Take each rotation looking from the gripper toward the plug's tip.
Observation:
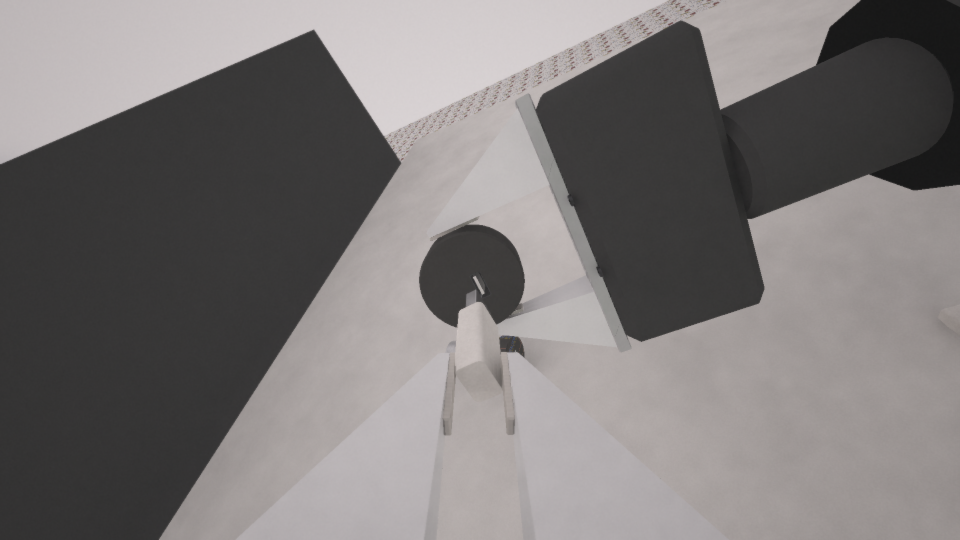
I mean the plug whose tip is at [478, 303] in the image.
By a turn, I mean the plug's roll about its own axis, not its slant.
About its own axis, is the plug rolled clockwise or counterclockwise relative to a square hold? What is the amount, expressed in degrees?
28° counterclockwise
